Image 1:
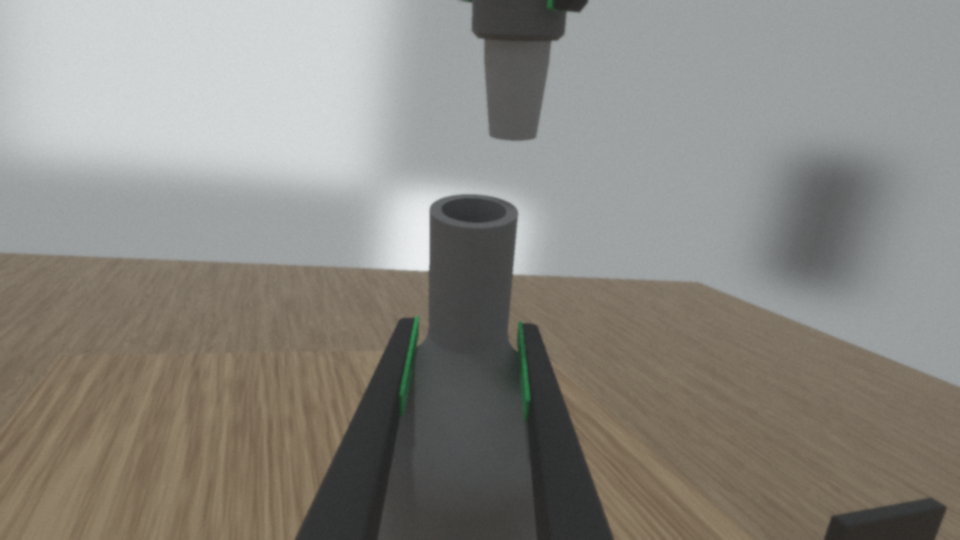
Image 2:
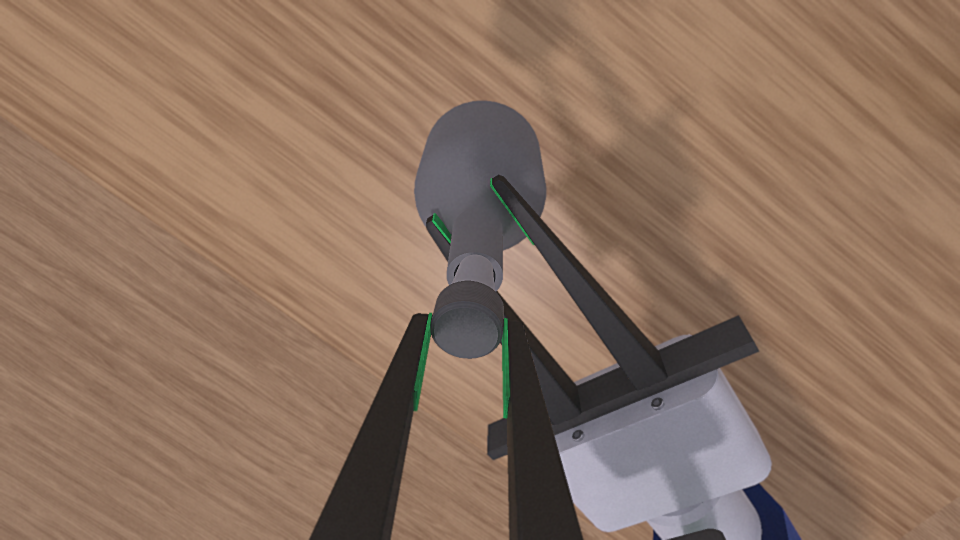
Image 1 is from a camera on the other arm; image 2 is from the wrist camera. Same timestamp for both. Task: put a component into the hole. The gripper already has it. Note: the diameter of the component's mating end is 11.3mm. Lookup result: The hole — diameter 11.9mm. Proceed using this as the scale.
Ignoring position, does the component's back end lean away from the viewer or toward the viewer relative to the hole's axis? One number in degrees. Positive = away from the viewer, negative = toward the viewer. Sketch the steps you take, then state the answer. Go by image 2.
If it were straight, the component would be seen about 34° from end-on
It's seen about 32° from end-on
Its back end leans 34 - 32 = 2° toward the viewer, so its tip points away from the viewer
=> -2

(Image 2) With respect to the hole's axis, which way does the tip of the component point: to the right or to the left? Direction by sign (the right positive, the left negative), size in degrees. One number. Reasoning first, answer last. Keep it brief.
Tip at (476, 269)
20 mm back along its center line: (468, 316)
If it were straight, that would be at (472, 318)
The difference has a component of 4.4 px to the left
At about 4.45 px/mm, that's 4.4 / 4.45 = 1.0 mm
Its back end leans asin(1.0 / 20) = 3° that way, so its tip points to the right
=> +3

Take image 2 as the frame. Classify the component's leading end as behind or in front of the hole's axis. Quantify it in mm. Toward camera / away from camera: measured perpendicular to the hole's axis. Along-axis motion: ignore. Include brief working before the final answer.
Image 2: tip at (476, 269), hole at (474, 276)
Image 1: tip at (512, 135), hole at (473, 209)
Let g be the gap along the axis, d the offset away from image 2's camera, and s the offset to the right in image 2
s ≈ 0.2 mm
In image 2 it looks -1.8 mm out along the axis: 0.57 g + 0.82 d = -1.8
In image 1 it looks 13.8 mm out along the axis: 0.93 g - 0.3 d - 0.23 s = 13.8
Solving: g = 11.6 mm, d = -10.2 mm
=> 10.2 mm in front

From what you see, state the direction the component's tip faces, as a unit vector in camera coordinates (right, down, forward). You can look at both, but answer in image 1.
[-0.03, 0.90, 0.43]

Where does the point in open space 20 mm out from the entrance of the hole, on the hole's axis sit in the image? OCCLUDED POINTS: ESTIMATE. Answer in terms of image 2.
(471, 321)

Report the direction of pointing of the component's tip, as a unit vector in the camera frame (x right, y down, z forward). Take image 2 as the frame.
[0.08, -0.53, 0.84]

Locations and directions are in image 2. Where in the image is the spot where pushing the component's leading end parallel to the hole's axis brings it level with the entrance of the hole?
(477, 245)

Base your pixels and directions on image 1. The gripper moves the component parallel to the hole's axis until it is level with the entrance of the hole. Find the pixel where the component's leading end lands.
(508, 195)

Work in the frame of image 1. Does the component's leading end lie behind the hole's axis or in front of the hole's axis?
Behind

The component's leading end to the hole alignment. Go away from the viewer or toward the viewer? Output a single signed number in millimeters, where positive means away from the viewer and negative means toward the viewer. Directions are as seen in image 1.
-8.2
